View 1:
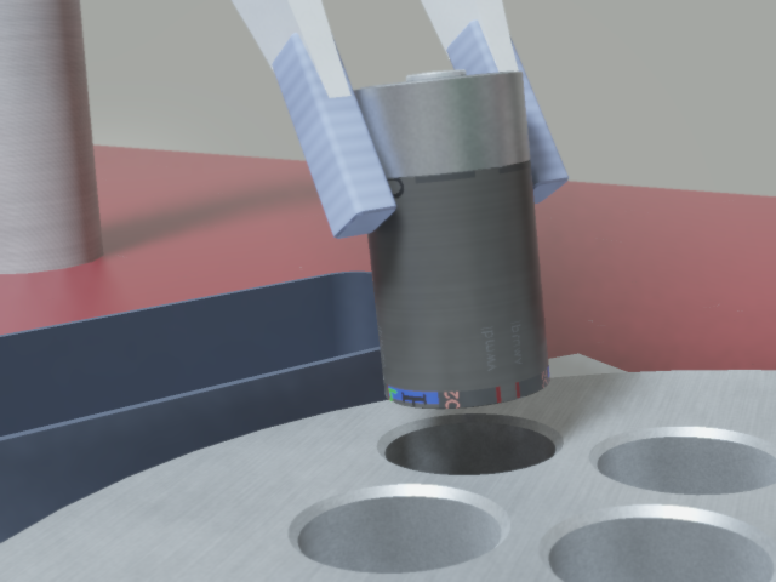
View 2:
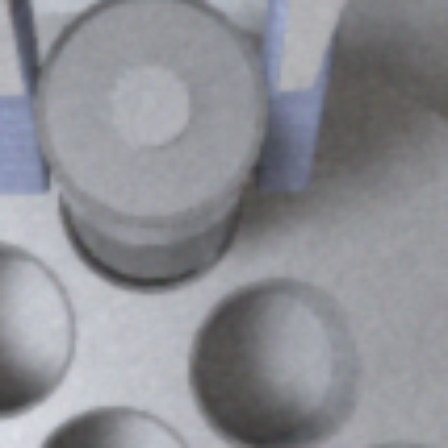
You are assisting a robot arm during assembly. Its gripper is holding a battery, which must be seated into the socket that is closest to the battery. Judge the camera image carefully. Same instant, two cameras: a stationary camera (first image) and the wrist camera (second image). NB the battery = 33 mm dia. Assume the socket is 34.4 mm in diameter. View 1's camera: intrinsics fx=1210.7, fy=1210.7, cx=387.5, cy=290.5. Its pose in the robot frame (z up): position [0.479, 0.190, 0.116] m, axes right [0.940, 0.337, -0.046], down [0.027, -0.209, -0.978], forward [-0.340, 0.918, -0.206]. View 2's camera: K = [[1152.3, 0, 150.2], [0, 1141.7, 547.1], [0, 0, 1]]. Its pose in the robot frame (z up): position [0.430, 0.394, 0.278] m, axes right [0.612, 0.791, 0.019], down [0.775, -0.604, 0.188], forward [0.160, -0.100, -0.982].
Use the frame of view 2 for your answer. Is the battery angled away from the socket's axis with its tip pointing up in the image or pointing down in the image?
Down
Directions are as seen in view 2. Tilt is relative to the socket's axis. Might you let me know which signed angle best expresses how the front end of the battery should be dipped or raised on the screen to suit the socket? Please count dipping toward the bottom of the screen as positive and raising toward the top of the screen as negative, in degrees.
-4°
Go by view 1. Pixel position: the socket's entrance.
(469, 442)
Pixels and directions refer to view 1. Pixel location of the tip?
(467, 387)
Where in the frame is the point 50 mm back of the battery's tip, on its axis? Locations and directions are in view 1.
(442, 136)
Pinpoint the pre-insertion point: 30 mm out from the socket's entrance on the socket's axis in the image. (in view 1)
(464, 296)
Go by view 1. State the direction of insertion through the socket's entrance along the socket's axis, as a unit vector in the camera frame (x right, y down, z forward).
[0.05, 0.98, 0.21]
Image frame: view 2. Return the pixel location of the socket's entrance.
(151, 200)
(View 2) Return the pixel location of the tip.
(152, 192)
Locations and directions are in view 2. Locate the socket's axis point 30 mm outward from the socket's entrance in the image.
(154, 182)
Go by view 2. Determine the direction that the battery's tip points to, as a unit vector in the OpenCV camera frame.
[0.01, -0.11, 0.99]
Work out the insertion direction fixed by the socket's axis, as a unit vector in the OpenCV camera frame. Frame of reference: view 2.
[-0.02, -0.19, 0.98]
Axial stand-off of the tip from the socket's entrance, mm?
11 mm
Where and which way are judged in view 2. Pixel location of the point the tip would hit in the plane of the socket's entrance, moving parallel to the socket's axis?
(151, 199)
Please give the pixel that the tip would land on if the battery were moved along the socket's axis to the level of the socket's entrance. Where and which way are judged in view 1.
(469, 441)
